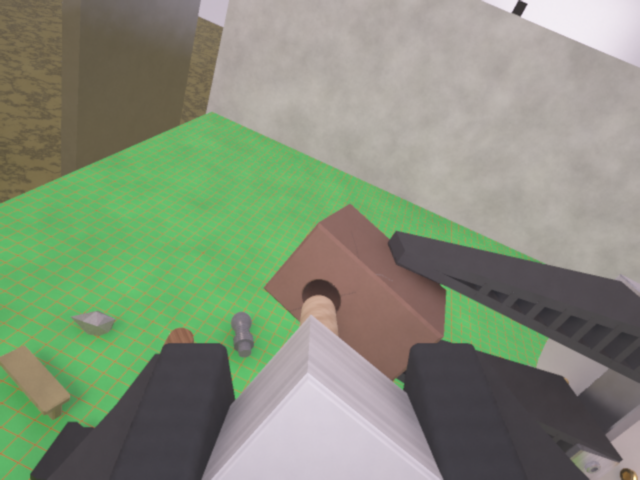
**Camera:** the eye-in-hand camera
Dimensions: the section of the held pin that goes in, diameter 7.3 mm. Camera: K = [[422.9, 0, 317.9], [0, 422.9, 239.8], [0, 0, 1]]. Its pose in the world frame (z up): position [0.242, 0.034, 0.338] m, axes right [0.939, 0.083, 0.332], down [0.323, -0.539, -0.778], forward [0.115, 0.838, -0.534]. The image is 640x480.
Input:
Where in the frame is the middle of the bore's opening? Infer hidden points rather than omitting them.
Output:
(320, 299)
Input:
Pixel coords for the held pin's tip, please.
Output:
(318, 311)
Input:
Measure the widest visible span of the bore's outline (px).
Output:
40 px
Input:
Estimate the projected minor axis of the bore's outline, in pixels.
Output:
36 px
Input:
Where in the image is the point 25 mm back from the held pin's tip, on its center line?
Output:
(318, 360)
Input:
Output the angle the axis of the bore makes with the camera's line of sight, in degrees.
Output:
27°
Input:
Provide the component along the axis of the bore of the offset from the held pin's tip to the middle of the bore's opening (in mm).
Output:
3.4 mm
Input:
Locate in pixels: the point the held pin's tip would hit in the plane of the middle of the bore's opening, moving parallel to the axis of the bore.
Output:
(322, 306)
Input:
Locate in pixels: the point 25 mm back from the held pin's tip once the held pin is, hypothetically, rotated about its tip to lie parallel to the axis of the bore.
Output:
(272, 370)
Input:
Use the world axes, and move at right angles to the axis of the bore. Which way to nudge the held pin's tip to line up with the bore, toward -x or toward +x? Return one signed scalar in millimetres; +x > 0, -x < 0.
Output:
-1.0
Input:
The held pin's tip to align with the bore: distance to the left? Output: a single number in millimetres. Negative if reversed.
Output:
0.5
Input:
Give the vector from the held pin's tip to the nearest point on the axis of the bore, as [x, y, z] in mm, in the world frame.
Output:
[-1.0, 0.6, 1.2]
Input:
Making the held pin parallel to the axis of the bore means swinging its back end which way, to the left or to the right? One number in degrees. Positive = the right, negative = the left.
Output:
-17
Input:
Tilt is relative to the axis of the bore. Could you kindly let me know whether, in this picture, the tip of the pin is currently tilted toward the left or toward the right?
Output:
The tip is tilted toward the left.
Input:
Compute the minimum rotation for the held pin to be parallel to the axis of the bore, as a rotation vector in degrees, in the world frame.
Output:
[11, -7, -13]
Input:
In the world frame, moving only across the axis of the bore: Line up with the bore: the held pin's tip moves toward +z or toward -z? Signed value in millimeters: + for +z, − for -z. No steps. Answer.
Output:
1.2
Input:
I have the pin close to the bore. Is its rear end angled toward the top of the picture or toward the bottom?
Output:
Top
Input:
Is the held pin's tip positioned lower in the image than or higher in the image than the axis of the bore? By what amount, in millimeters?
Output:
Lower, 1.6 mm
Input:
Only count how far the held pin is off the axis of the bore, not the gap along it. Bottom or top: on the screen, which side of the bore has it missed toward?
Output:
bottom
